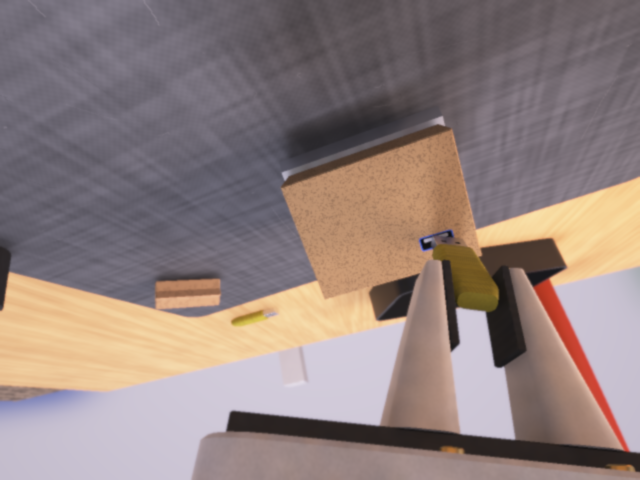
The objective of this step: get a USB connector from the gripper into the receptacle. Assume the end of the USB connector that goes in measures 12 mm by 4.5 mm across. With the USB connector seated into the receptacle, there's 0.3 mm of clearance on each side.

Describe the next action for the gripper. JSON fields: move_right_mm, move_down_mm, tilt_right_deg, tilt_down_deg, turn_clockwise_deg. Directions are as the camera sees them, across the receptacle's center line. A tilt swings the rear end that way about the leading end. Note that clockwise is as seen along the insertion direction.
{"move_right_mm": -3.8, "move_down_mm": -0.4, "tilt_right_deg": 2, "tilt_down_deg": -2, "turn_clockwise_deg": -25}
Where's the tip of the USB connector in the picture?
(446, 241)
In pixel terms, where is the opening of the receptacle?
(436, 240)
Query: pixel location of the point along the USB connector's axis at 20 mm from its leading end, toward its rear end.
(457, 263)
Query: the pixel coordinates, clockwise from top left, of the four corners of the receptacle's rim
(419, 239), (451, 230), (454, 241), (423, 250)
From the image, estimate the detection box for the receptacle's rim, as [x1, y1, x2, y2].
[419, 230, 454, 250]
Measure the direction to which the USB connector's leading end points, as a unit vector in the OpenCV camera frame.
[0.11, -0.38, 0.92]
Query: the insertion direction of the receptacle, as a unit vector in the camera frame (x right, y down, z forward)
[0.07, -0.35, 0.93]
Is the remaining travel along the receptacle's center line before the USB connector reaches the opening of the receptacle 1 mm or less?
Yes
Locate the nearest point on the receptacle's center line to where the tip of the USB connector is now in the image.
(437, 240)
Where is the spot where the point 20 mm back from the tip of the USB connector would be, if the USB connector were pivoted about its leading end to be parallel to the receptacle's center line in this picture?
(460, 261)
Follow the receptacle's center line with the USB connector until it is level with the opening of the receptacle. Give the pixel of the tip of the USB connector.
(446, 241)
